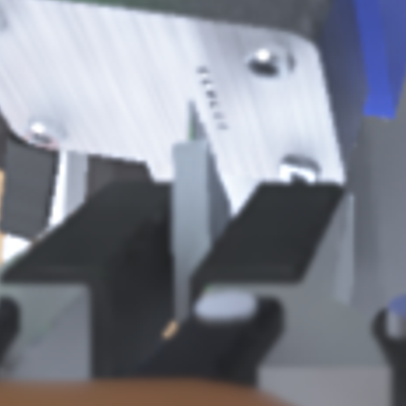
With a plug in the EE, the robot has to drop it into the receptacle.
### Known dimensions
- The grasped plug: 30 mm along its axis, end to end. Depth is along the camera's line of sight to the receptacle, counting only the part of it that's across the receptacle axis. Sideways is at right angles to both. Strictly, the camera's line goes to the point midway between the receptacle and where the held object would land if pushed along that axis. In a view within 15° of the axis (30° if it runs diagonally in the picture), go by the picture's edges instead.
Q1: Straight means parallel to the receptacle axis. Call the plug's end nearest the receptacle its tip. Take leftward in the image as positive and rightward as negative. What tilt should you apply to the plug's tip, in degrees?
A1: -21°

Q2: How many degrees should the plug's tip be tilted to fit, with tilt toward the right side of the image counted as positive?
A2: 21°

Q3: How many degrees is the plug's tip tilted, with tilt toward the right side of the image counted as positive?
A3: -21°
